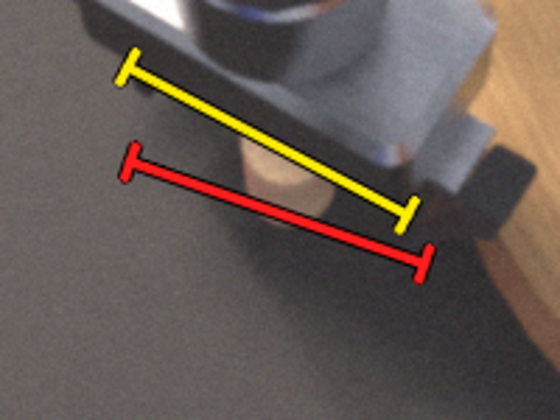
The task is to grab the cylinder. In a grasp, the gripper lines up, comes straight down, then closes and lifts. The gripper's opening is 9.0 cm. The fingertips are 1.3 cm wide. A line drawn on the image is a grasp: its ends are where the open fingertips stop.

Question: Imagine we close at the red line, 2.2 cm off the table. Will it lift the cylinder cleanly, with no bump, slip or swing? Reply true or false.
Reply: false
